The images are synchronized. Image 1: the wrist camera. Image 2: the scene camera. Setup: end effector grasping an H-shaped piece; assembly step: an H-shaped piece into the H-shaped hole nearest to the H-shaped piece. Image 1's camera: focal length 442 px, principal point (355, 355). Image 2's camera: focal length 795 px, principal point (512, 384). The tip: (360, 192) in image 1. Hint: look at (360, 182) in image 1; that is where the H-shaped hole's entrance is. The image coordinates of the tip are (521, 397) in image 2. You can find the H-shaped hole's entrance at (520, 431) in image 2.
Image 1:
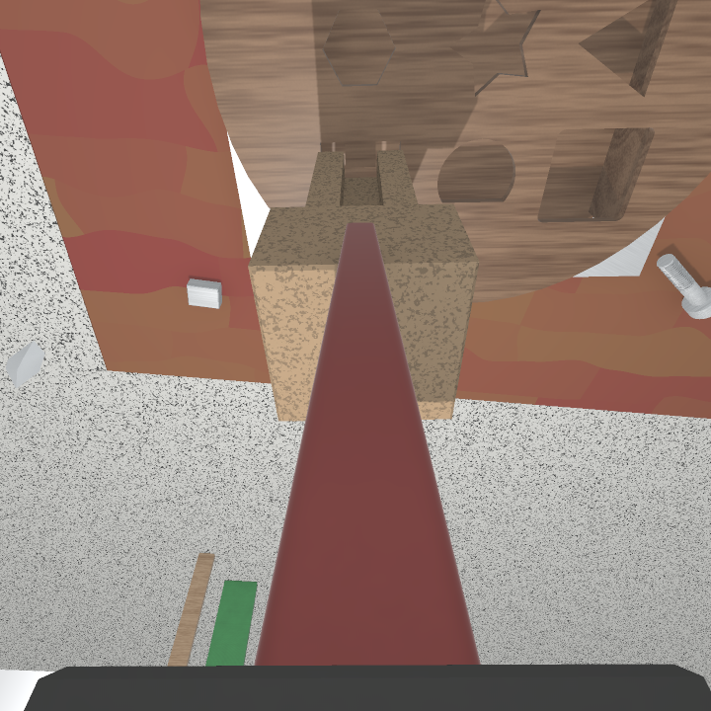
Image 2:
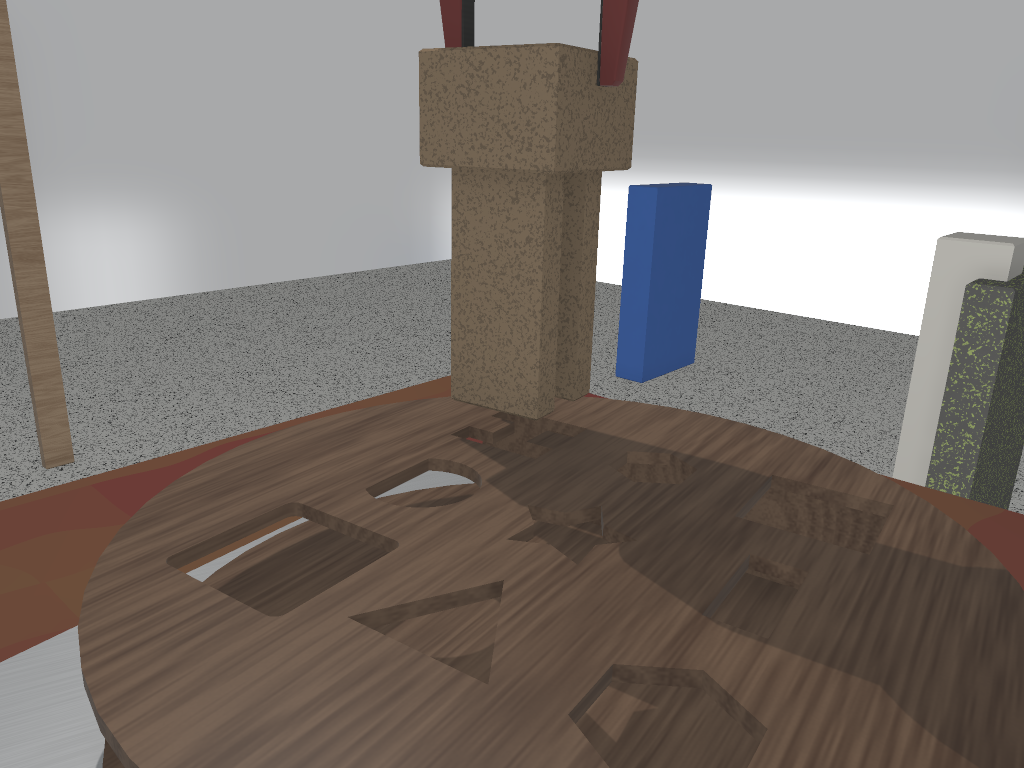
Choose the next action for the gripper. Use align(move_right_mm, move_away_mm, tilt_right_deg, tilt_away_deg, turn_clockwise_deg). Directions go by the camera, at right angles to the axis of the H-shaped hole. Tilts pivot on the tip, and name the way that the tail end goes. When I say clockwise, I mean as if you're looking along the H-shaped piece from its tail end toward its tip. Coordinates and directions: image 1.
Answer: align(0.0, 0.0, 0, 0, 0)
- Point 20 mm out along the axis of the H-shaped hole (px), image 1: (361, 196)
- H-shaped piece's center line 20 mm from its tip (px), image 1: (361, 207)
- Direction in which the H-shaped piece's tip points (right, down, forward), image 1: [0.00, -0.64, 0.77]
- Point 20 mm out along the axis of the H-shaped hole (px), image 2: (521, 385)
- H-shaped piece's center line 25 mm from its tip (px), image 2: (523, 338)
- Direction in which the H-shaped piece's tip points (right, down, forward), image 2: [-0.02, 0.95, 0.30]
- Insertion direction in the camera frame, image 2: [-0.03, 0.95, 0.30]
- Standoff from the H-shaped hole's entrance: 14.9 mm
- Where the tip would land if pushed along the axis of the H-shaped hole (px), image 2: (520, 431)
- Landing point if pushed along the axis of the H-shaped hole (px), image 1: (360, 183)
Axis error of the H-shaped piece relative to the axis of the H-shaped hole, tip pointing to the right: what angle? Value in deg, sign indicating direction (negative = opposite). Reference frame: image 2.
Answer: 0
